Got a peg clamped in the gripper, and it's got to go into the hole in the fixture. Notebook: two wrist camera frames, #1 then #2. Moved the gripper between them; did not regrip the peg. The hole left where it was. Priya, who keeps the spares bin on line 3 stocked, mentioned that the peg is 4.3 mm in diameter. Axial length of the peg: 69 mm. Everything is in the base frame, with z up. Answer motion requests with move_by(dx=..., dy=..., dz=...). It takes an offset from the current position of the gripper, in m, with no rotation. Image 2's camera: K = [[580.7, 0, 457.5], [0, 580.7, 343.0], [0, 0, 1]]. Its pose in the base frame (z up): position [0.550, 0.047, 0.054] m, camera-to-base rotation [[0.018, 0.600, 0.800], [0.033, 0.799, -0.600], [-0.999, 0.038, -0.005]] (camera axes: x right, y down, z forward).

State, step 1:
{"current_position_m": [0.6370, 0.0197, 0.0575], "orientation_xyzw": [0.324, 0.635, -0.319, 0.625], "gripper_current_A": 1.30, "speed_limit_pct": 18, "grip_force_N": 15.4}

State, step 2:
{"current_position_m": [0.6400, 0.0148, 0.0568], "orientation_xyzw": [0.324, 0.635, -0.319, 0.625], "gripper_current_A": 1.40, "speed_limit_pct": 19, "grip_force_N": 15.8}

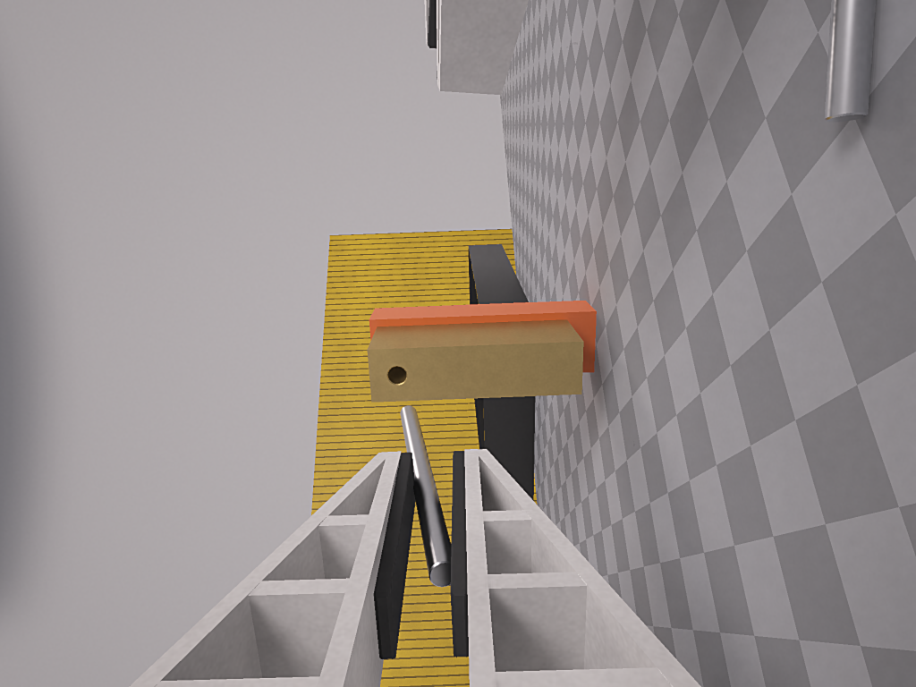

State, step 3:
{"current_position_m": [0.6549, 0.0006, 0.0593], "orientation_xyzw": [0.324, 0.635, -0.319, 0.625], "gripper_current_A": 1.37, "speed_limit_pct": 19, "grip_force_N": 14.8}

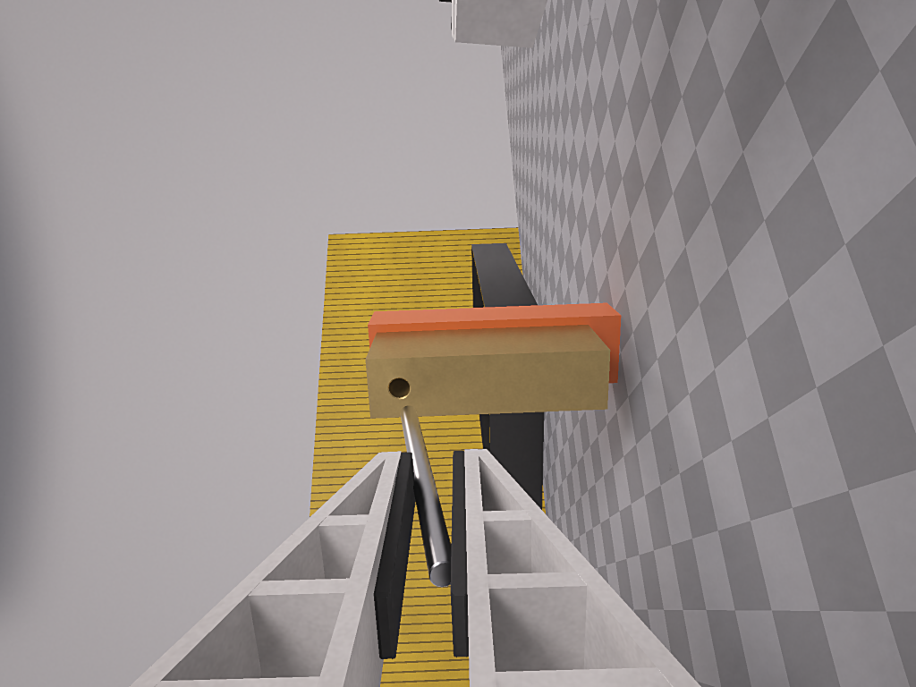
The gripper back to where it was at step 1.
move_by(dx=-0.0179, dy=0.0191, dz=-0.0018)
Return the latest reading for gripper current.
1.37 A
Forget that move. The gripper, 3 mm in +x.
move_by(dx=0.0030, dy=0.0000, dz=0.0000)
